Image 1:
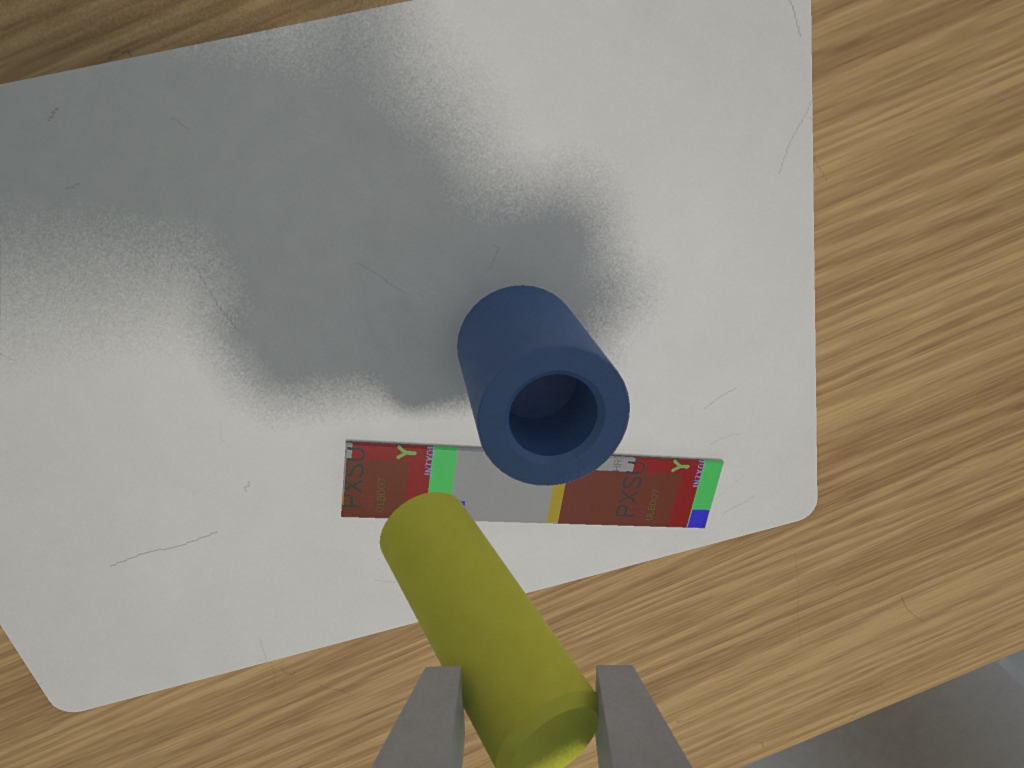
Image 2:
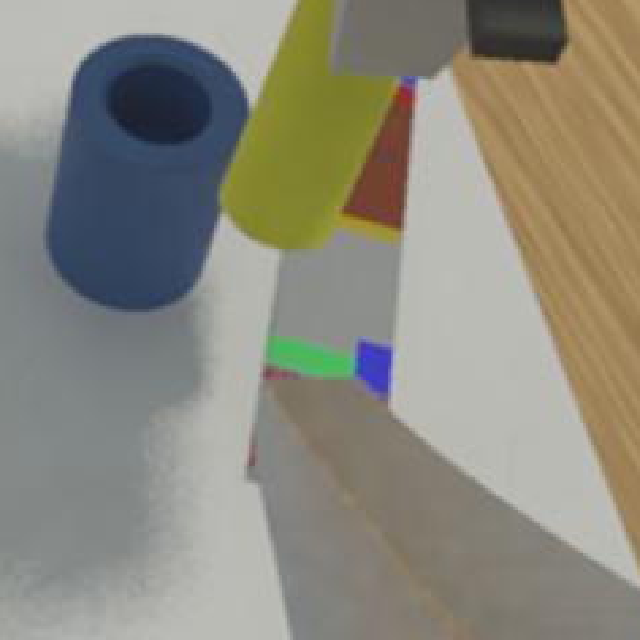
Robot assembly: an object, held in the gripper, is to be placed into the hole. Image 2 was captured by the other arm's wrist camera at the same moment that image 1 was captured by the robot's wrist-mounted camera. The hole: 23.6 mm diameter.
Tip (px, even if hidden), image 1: (420, 524)
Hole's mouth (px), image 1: (555, 418)
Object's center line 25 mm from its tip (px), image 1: (463, 593)
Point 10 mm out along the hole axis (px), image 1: (563, 436)
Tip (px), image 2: (270, 221)
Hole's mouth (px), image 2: (160, 98)
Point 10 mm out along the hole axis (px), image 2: (167, 69)
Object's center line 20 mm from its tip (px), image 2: (305, 139)
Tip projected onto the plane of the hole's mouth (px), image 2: (261, 248)
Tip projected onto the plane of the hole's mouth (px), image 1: (418, 504)

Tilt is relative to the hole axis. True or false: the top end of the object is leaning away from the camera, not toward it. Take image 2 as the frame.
True

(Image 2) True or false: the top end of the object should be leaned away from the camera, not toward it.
False

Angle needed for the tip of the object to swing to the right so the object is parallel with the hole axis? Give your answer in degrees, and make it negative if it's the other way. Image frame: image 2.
4

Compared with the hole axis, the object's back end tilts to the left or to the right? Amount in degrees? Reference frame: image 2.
Right, 4 deg

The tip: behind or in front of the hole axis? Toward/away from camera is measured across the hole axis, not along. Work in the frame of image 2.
In front

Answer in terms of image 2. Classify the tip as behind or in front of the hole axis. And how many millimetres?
In front, 30.7 mm

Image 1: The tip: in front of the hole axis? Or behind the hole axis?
Behind

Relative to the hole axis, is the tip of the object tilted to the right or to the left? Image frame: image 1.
Left

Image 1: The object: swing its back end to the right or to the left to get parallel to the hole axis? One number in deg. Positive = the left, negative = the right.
17
